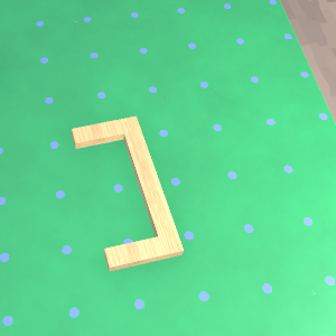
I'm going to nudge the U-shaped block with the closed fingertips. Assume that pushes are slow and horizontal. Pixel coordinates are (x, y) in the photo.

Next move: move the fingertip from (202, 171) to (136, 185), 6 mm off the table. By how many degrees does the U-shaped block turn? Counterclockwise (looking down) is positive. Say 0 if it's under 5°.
0
